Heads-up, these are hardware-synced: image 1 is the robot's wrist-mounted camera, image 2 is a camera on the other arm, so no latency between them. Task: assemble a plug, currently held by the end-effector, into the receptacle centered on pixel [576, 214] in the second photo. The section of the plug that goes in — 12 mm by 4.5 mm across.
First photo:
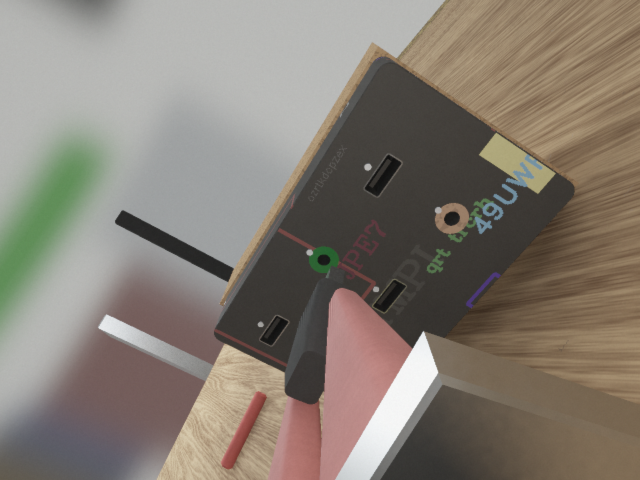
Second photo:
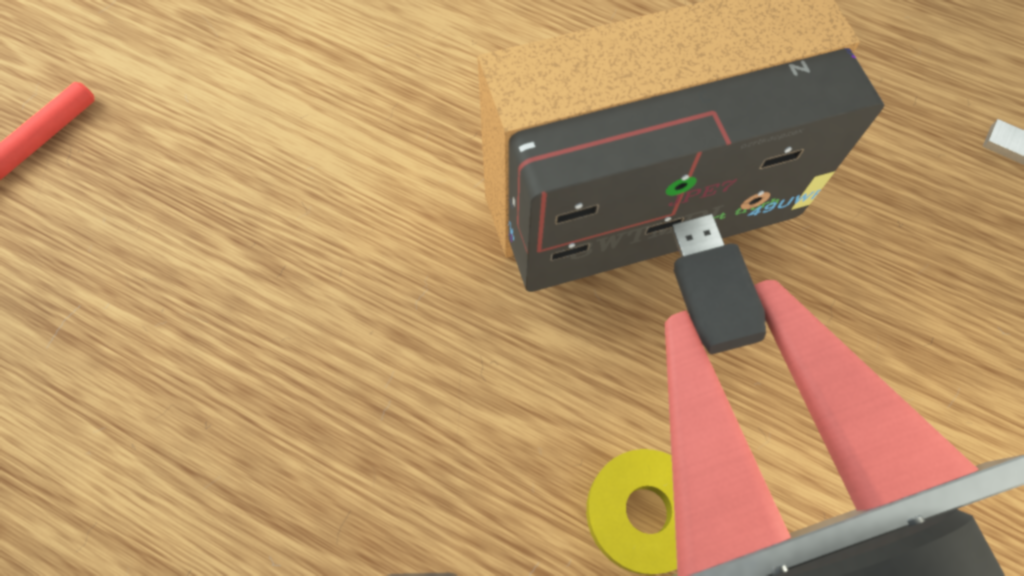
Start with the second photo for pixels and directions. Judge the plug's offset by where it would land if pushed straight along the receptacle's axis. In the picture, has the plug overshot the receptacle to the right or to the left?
It has overshot to the right.
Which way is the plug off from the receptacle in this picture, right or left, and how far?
Right, 29.7 mm
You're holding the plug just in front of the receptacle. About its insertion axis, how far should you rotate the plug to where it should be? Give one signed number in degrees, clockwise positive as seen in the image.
+9.7°
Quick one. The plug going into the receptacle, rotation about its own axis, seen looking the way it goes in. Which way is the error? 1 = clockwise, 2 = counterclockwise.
2
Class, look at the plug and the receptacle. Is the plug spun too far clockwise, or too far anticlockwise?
anticlockwise
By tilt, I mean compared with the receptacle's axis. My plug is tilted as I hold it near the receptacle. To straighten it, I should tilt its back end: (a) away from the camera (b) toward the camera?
a
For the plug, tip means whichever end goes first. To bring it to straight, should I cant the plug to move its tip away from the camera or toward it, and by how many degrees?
Tip toward the camera, 5.6°
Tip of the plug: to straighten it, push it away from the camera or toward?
Toward
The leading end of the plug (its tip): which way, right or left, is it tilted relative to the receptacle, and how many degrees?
Right, 3.5°
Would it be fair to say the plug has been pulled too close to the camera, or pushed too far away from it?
pushed
